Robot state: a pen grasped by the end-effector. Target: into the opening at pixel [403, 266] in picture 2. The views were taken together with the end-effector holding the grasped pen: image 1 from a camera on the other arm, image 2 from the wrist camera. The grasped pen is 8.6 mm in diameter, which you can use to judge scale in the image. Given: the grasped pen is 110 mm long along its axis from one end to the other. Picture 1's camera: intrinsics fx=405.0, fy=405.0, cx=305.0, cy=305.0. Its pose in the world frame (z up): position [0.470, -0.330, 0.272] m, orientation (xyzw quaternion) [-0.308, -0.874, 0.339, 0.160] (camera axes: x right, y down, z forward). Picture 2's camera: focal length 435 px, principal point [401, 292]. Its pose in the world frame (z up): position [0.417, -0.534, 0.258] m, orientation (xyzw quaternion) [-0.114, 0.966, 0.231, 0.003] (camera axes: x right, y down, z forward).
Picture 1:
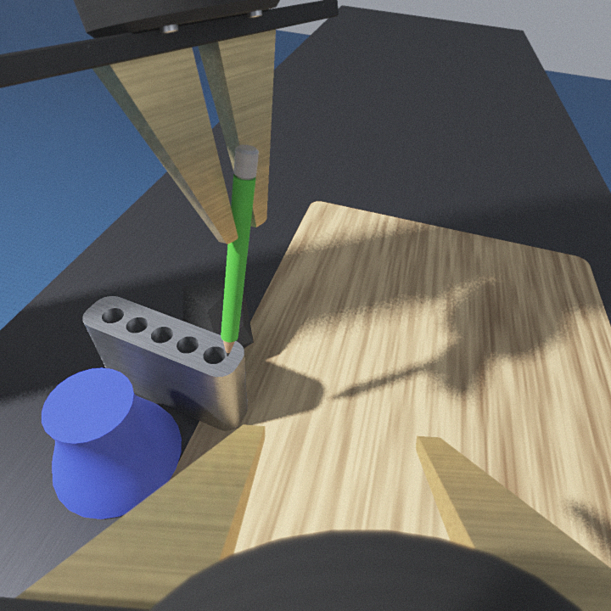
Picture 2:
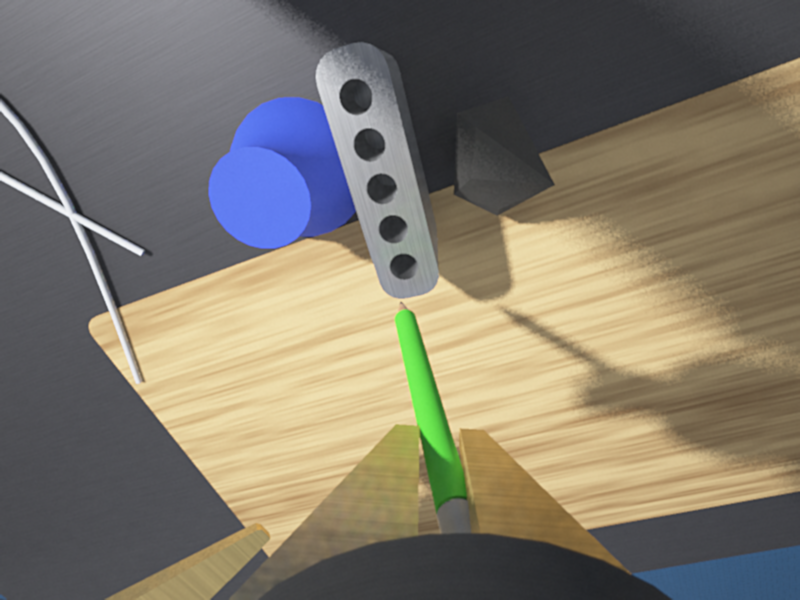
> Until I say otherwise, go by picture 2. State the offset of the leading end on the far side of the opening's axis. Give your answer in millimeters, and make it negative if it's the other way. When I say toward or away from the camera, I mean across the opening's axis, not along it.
11.9
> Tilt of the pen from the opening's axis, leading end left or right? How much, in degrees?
left, 10 degrees
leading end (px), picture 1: [227, 355]
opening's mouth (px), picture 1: [214, 355]
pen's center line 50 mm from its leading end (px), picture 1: [235, 279]
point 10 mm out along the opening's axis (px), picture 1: [212, 344]
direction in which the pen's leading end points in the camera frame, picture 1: [-0.18, 0.78, 0.60]
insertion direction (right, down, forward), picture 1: [-0.07, 0.69, 0.72]
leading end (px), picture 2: [400, 302]
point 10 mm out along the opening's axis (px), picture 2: [402, 276]
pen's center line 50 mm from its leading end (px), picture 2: [419, 374]
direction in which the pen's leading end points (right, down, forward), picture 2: [-0.12, -0.45, 0.89]
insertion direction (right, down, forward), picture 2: [0.06, -0.45, 0.89]
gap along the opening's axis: 10.3 mm
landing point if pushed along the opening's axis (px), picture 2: [402, 291]
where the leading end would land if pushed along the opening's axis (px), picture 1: [229, 367]
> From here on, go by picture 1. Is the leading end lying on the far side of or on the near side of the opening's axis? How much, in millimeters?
near side, 9.7 mm
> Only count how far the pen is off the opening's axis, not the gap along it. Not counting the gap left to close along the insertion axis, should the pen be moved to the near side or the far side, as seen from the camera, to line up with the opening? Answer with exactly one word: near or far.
far
